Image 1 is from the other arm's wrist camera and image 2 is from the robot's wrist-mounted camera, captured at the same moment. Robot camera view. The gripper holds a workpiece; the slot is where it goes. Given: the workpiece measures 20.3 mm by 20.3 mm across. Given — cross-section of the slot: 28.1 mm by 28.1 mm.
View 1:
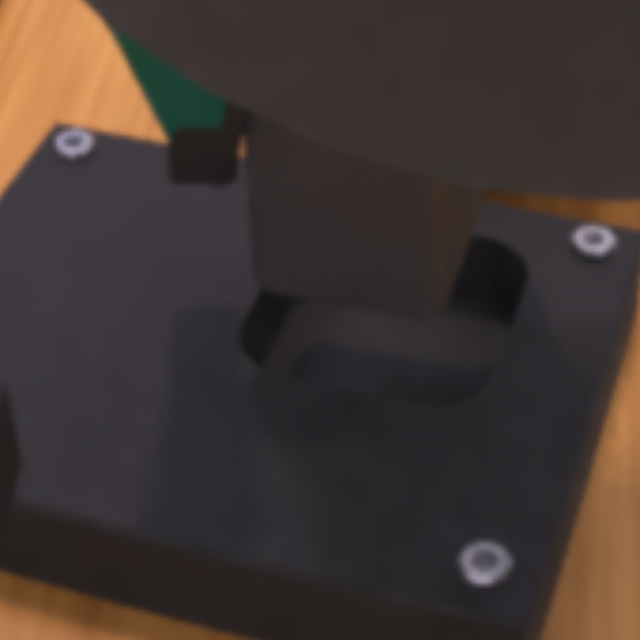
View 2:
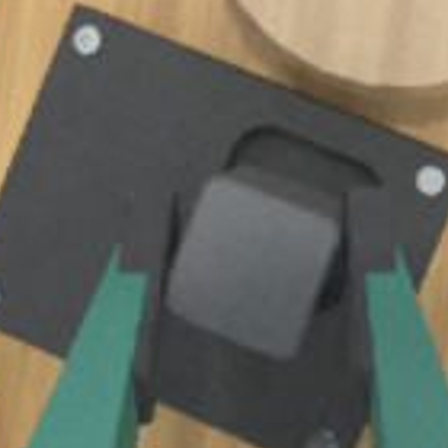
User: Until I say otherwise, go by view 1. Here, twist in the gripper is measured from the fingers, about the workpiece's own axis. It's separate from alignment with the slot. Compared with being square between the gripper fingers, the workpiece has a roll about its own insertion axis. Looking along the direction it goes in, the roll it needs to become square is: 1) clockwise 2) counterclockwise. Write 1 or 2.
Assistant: 2
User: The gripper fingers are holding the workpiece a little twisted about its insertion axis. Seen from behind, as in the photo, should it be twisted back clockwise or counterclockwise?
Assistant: Counterclockwise
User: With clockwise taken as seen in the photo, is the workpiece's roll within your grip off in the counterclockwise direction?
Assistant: No
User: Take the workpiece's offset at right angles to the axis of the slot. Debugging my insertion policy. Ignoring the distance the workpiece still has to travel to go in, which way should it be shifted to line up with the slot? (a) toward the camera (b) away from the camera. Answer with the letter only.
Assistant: b
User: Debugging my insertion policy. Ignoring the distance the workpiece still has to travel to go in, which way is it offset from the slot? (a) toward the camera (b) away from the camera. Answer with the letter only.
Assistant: a
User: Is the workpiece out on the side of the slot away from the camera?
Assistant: No
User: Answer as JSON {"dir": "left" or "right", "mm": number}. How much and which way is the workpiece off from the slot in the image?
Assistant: {"dir": "left", "mm": 2}
